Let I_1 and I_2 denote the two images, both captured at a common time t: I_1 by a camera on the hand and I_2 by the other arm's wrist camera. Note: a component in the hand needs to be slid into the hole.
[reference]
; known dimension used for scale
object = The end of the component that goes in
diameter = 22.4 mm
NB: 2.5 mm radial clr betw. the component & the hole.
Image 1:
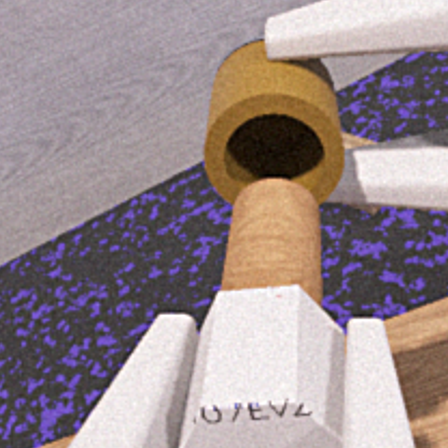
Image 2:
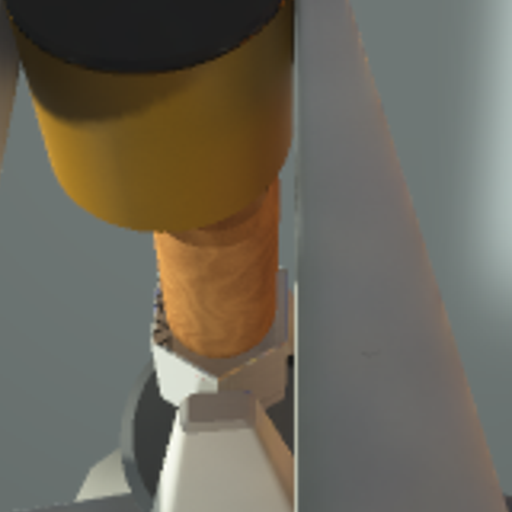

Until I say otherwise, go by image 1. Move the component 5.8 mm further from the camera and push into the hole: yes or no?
No. That move goes the wrong way. Tilt the component's rear end 3° to the right, pivoting on its tip. Move the component 5.8 mm nearer to the camera. Then guide it straight in.
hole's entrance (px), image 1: [275, 160]
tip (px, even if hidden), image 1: [276, 212]
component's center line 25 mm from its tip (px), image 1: [273, 273]
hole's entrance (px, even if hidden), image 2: [171, 126]
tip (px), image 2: [213, 182]
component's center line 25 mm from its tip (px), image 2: [218, 254]
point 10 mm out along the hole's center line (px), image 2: [176, 163]
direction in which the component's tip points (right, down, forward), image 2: [0.02, -0.67, -0.74]
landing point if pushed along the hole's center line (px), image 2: [208, 123]
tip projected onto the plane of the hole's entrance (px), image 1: [276, 178]
